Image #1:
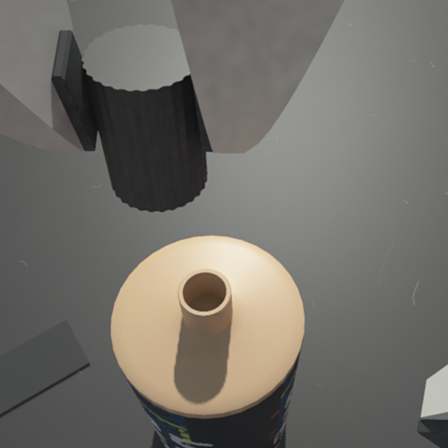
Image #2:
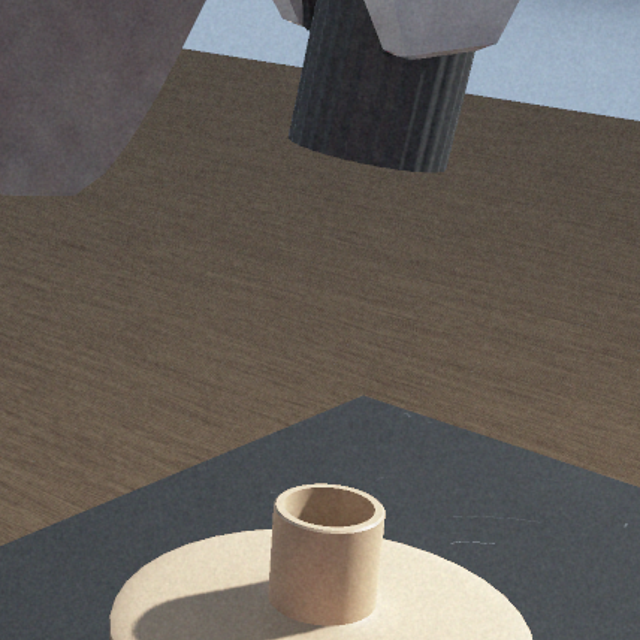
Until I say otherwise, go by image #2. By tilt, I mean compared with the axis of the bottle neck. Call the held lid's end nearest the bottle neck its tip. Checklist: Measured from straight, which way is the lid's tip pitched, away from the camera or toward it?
The tip is pitched 4° toward the camera.

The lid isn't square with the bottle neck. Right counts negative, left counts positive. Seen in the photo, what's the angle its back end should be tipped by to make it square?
8°

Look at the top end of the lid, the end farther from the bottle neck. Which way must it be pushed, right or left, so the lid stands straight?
Left

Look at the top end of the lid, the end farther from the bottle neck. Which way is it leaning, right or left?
Right

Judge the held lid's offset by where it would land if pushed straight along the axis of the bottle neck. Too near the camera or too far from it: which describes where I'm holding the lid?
Too far from it.

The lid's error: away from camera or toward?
Away from the camera.

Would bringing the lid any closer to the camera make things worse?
No

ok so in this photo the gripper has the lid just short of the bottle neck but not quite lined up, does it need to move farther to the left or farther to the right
farther to the left

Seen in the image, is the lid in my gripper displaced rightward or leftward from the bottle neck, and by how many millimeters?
Rightward, 0.8 mm

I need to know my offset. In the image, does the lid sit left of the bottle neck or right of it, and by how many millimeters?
Right of it, 0.8 mm
